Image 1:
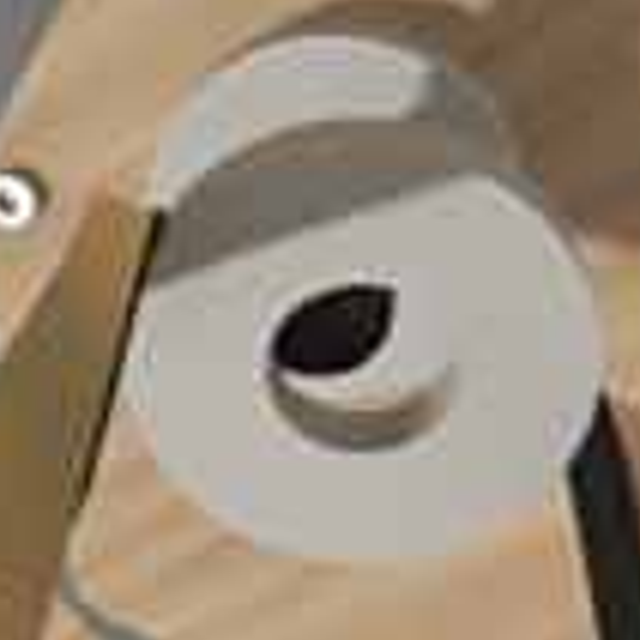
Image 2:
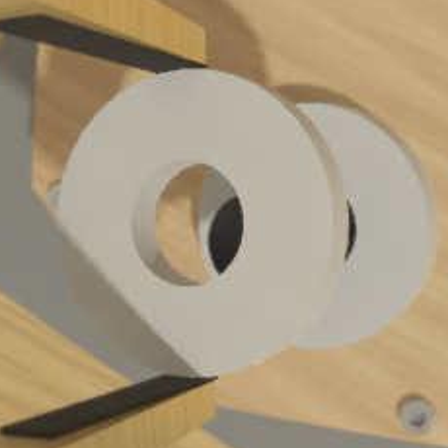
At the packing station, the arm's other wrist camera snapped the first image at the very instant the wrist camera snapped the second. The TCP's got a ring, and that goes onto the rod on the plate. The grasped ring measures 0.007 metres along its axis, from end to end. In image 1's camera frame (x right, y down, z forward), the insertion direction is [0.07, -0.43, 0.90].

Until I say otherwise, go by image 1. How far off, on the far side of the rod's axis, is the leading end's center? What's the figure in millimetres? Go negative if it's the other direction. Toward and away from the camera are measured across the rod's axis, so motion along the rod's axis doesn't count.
-2.1
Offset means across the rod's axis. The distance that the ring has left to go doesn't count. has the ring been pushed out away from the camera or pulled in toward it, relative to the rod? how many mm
pulled in toward the camera, 2.1 mm
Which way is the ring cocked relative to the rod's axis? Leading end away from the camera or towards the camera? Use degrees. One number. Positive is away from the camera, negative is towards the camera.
-4
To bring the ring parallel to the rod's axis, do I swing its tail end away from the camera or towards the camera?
Towards
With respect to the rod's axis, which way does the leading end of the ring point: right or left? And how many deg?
Left, 5°
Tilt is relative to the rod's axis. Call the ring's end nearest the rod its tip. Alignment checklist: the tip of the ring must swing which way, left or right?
right
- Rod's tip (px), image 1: (315, 307)
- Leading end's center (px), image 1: (362, 332)
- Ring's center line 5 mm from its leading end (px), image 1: (362, 359)
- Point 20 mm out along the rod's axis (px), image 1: (292, 400)
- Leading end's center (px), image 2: (207, 222)
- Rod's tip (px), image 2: (253, 244)
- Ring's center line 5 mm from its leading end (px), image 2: (192, 223)
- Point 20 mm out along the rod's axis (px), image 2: (190, 264)
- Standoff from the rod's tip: 8.1 mm
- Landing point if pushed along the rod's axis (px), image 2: (232, 216)
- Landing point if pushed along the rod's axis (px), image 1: (368, 297)
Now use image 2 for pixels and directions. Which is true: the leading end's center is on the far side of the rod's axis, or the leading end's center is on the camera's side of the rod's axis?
Far side
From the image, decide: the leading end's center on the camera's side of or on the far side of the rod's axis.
Far side
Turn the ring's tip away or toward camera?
toward
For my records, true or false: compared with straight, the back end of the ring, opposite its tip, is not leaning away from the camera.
True
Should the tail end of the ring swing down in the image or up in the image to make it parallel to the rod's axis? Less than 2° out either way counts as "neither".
Down
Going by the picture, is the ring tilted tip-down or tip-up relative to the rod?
tip-down
